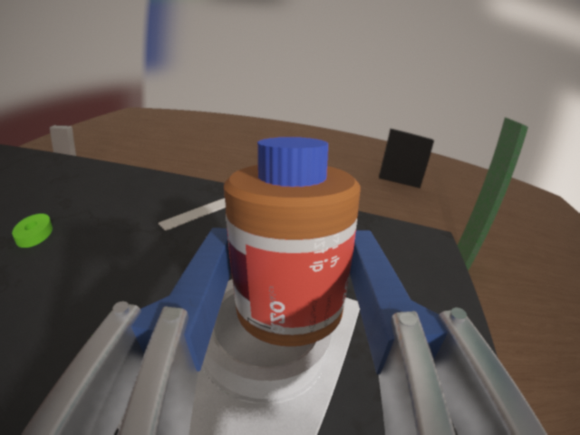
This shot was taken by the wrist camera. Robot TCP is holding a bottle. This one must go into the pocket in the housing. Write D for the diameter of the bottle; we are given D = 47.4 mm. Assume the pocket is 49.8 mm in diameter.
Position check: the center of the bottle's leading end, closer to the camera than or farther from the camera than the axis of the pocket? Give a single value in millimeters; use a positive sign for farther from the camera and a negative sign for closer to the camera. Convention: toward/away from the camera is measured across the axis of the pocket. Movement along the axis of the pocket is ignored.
-1

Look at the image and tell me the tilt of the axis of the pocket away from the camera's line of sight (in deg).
38°

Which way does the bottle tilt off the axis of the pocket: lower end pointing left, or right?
Right

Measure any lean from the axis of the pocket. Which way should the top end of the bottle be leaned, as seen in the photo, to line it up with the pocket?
Right

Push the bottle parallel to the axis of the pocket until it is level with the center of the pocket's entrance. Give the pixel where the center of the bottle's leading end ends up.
(287, 325)

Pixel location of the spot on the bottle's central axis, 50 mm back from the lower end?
(291, 205)

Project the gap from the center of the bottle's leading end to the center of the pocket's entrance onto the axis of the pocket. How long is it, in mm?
12 mm

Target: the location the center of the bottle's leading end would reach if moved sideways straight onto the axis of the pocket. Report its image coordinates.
(266, 304)

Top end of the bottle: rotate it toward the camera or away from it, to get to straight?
Toward

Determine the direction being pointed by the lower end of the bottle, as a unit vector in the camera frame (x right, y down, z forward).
[-0.01, 0.91, 0.41]

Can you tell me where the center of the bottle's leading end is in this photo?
(289, 309)

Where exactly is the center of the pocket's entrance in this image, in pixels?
(264, 320)
